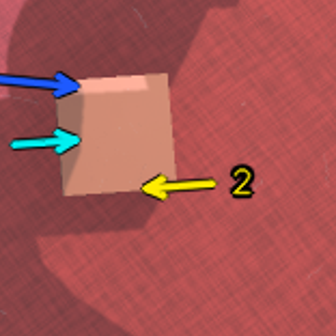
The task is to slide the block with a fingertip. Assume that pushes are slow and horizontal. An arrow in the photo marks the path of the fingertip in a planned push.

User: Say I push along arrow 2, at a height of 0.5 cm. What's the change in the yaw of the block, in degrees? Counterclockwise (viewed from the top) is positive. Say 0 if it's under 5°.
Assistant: -28

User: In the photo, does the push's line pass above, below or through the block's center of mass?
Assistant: Below it

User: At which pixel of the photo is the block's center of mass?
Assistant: (112, 137)

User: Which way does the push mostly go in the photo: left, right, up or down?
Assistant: left

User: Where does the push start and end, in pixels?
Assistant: From (212, 183) to (146, 188)
